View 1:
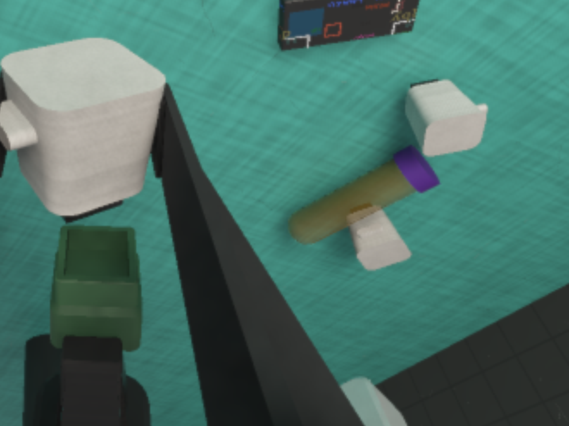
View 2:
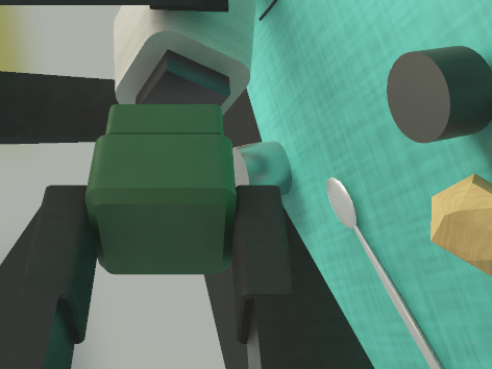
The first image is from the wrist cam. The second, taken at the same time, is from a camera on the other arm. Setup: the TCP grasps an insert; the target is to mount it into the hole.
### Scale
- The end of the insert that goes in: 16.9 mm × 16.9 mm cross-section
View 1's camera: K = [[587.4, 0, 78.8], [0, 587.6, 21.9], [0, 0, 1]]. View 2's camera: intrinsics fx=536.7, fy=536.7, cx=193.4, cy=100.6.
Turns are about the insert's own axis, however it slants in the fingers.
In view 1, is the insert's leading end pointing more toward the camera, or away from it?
away

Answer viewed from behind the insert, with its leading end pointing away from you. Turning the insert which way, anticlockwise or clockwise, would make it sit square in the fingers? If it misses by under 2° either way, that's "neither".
clockwise

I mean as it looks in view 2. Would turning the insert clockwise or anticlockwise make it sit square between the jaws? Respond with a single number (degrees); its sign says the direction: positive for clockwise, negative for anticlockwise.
-27
